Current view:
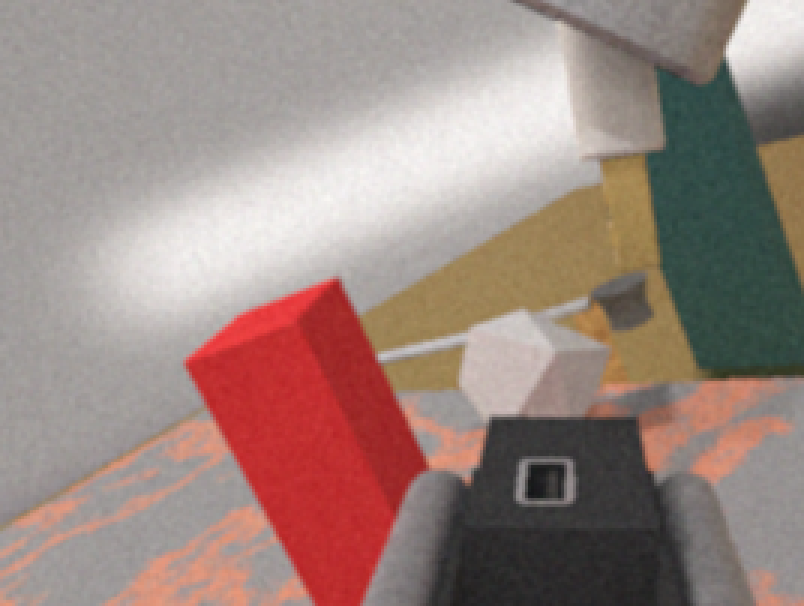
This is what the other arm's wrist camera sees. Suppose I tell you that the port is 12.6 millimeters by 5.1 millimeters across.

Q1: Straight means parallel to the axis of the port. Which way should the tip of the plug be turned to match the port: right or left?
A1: Left
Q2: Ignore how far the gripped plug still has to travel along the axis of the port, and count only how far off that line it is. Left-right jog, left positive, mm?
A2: 10.2 mm
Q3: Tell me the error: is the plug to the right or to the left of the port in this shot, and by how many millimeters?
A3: To the right, 10.2 millimeters
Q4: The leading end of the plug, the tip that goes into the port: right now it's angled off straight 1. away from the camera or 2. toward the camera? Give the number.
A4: 2
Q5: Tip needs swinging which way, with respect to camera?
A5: Away from the camera.
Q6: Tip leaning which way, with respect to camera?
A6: Toward the camera.
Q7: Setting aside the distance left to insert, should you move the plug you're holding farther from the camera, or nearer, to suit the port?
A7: Farther
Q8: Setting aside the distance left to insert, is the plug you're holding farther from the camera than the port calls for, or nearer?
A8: Nearer
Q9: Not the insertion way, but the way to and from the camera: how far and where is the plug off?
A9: 7.7 mm too close to the camera
